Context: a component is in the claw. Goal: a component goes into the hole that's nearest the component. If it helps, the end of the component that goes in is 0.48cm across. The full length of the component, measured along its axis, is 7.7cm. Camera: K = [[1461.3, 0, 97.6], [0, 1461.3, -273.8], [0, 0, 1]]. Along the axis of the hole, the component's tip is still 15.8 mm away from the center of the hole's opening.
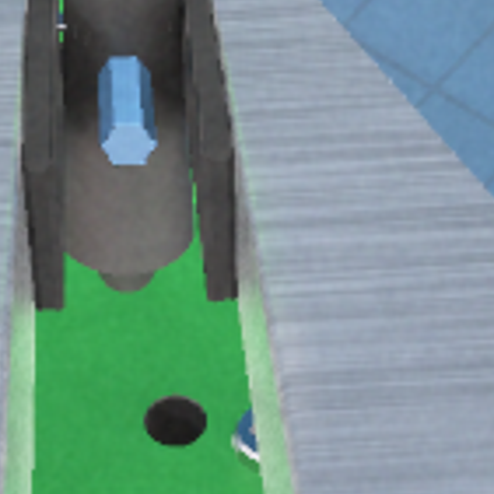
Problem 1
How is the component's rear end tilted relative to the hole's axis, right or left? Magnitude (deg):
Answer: Right, 1.7 degrees

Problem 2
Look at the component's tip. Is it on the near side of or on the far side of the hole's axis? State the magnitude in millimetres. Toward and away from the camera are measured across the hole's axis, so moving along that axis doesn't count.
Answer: Far side, 0.9 mm

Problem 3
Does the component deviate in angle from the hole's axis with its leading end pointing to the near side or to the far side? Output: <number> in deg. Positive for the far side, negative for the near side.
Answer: -2.4

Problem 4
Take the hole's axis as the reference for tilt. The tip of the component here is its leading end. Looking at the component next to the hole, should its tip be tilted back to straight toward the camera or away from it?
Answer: Its tip should be tilted back away from the camera.

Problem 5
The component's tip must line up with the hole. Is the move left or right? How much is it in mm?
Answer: Right, 3.5 mm

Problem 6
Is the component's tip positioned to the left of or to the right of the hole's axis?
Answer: Left
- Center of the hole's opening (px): (175, 420)
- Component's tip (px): (127, 274)
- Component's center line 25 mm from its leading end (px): (121, 15)
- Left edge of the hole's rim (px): (145, 421)
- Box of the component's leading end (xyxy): [101, 256, 152, 292]
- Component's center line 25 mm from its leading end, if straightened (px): (112, 23)
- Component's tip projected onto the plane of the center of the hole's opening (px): (135, 413)
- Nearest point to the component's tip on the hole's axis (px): (169, 280)
